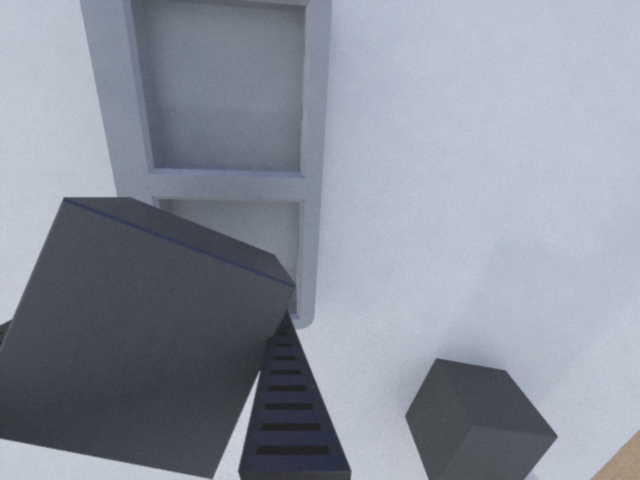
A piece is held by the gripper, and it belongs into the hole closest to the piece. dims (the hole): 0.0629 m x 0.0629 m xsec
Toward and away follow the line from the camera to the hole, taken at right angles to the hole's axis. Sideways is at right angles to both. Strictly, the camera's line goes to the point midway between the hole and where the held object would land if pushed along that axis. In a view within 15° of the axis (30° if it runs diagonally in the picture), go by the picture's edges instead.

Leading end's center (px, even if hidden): (178, 294)
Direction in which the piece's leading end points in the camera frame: [-0.25, -0.12, 0.96]
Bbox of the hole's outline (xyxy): [156, 200, 300, 318]
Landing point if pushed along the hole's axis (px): (197, 256)
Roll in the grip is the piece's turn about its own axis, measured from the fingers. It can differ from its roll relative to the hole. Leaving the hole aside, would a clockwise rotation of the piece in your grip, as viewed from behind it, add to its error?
Yes
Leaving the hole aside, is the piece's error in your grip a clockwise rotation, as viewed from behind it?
Yes
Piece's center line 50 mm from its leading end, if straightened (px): (123, 401)
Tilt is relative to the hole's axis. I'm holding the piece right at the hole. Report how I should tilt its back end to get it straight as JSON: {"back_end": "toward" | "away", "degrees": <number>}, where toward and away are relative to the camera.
{"back_end": "away", "degrees": 18}
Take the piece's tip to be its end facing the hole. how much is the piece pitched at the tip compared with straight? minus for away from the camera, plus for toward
-18°
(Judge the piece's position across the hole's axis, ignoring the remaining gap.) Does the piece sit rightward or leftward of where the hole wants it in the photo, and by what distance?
Leftward, 17 mm
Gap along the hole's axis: 33 mm
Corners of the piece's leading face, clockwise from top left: (133, 199), (271, 255), (219, 377), (74, 337)
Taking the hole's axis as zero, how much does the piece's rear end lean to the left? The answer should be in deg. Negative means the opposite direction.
-1
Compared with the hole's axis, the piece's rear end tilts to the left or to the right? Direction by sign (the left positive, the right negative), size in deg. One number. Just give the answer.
-1
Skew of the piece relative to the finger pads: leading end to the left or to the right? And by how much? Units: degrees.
Left, 14°
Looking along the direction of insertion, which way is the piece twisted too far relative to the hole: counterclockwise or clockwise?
clockwise
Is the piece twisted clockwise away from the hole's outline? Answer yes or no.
Yes
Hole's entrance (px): (233, 263)
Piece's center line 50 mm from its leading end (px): (146, 349)
